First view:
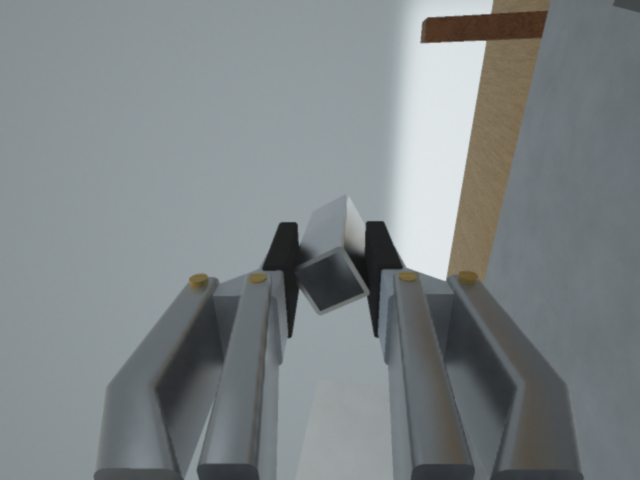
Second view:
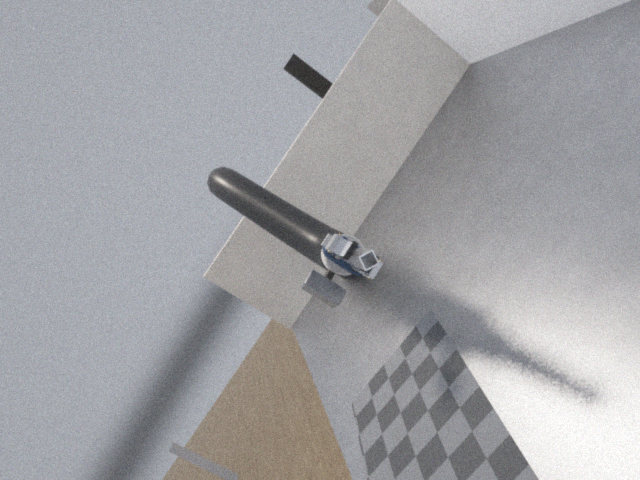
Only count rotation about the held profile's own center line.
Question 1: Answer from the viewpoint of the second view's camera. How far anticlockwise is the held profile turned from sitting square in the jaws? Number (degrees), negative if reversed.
-29
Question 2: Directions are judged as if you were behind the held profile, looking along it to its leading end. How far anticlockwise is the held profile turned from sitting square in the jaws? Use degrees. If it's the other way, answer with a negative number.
29
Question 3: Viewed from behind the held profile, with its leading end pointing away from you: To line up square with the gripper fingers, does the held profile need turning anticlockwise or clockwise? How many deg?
29° clockwise
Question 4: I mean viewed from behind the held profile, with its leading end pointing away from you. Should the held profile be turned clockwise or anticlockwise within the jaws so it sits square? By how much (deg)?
29° clockwise
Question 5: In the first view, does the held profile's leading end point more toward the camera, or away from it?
away
